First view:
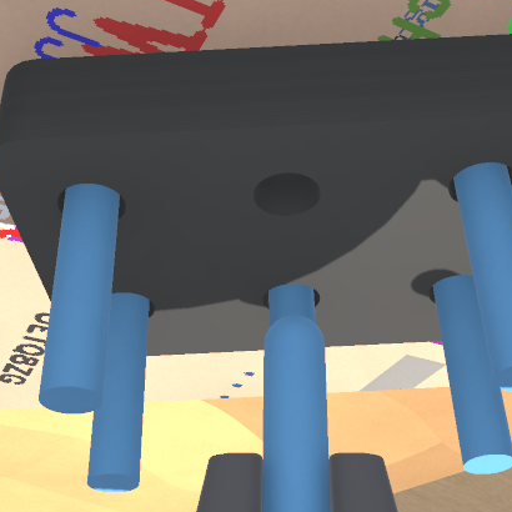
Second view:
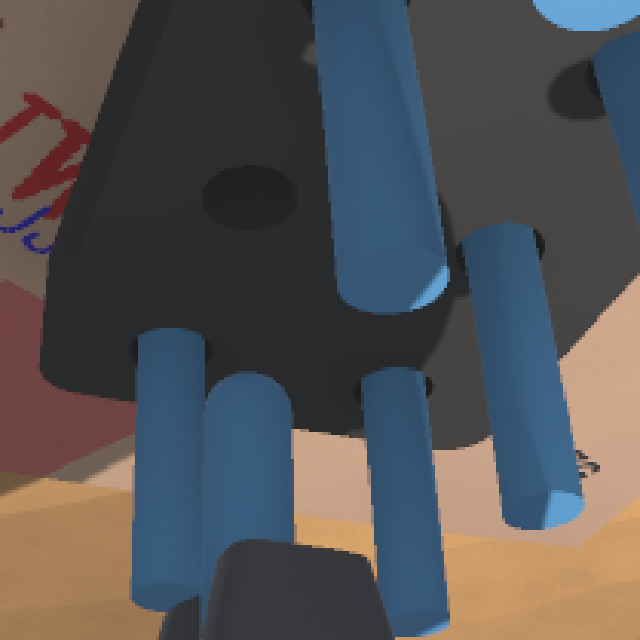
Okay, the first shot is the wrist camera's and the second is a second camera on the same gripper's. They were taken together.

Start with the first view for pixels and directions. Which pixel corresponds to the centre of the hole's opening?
[286, 195]
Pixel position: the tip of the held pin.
[294, 319]
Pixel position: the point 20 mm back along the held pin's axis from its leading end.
[295, 468]
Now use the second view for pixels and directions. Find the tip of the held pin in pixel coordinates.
[247, 378]
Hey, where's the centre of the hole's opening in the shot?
[249, 198]
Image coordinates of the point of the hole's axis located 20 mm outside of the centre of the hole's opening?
[254, 368]
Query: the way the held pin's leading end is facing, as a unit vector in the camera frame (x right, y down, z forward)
[0.00, -0.81, 0.58]
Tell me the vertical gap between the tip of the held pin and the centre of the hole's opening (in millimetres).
21.2 mm
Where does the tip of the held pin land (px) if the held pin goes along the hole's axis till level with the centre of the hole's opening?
[243, 197]
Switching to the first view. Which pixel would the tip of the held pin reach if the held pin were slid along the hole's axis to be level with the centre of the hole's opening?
[286, 192]
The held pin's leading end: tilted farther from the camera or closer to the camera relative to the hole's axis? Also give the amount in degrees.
0°
